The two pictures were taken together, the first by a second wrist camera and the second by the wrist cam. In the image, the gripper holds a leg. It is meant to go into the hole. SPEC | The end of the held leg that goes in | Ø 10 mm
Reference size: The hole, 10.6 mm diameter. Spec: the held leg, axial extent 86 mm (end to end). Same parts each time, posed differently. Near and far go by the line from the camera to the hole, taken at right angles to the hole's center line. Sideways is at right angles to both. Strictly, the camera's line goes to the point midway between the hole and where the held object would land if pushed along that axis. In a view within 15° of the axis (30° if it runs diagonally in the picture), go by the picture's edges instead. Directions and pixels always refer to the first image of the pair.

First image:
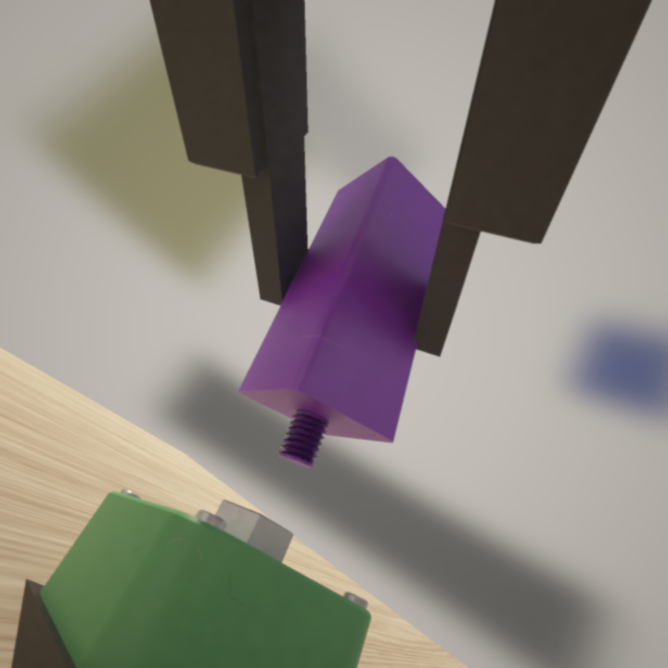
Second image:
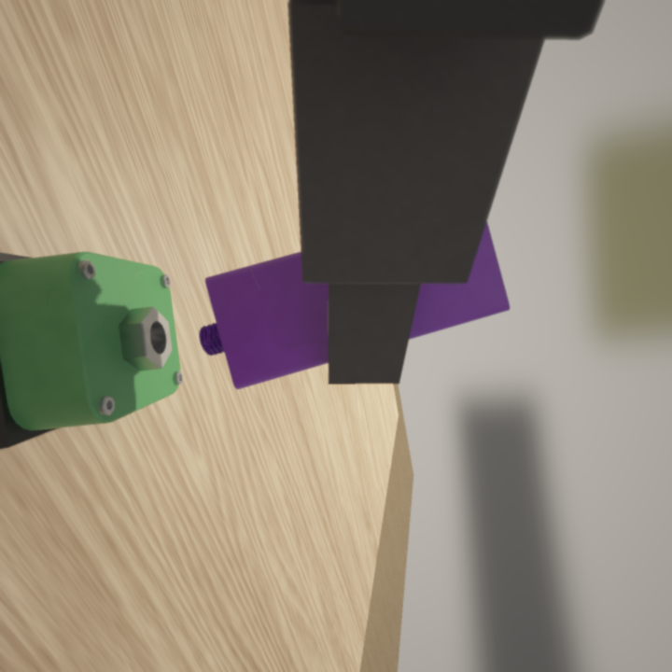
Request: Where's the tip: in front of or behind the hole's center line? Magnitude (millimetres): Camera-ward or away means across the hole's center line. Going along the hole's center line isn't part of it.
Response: 1 mm behind

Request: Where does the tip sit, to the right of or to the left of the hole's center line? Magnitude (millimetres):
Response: 3 mm right

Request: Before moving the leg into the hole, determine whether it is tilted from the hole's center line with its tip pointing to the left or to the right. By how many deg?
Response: 5° right

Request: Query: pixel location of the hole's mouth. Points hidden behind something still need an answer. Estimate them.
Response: [257, 518]

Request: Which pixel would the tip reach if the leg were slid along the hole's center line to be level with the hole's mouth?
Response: [266, 523]

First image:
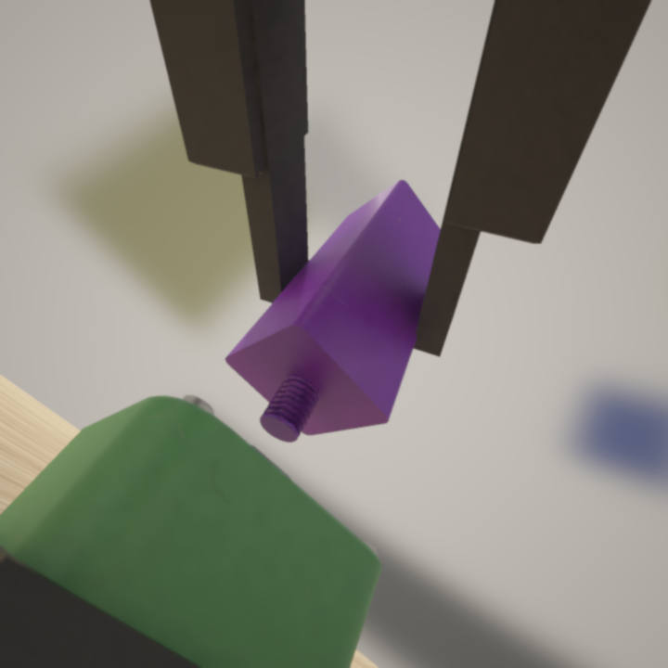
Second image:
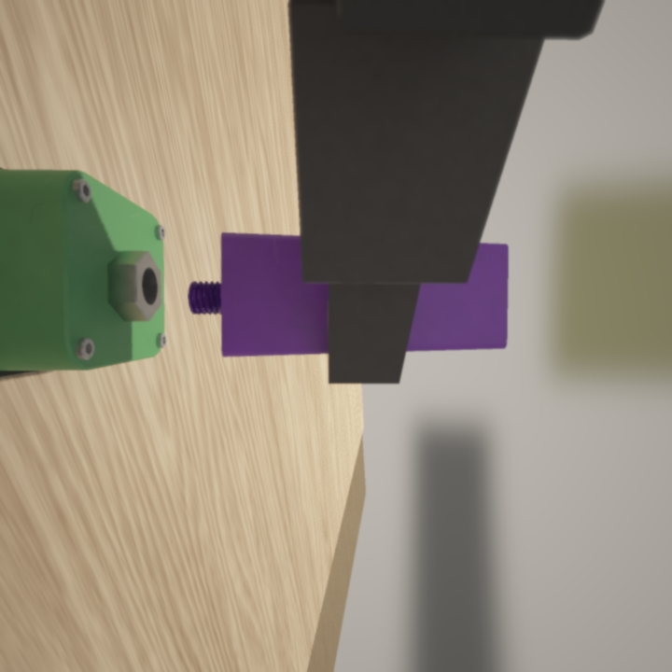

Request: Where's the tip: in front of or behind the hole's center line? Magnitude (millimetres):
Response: 4 mm behind

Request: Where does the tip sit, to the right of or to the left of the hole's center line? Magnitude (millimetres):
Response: 2 mm right

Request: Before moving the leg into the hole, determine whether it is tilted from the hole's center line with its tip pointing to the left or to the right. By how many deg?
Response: 0°

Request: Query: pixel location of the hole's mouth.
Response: [249, 463]

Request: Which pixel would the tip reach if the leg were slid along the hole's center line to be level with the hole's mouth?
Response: [252, 473]

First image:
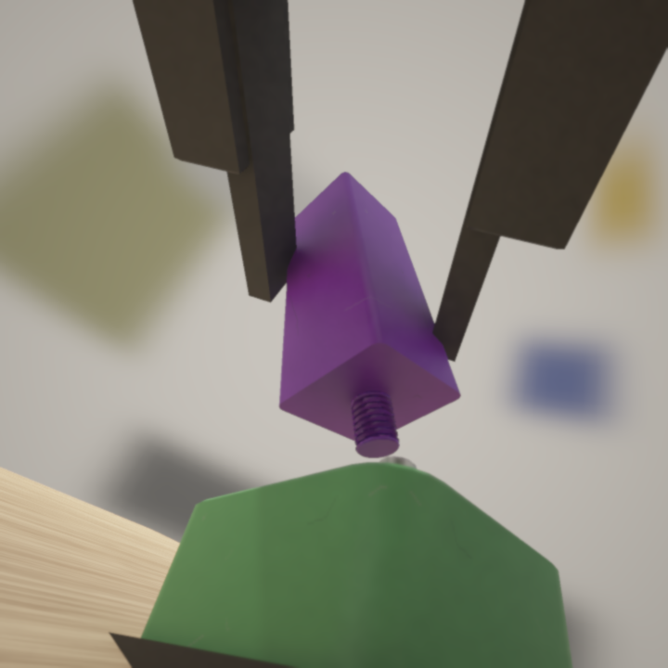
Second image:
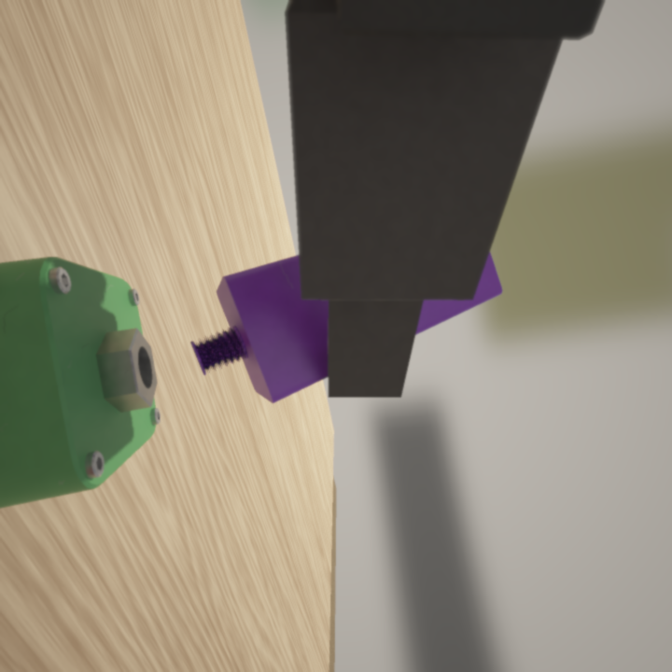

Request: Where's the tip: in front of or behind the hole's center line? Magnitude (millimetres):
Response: 2 mm behind

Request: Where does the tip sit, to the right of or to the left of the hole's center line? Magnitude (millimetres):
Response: 2 mm left

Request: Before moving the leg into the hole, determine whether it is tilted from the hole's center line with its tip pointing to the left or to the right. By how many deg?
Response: 15° right

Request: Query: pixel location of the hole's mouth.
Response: [381, 501]

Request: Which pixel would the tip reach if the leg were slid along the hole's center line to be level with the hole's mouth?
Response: [370, 503]
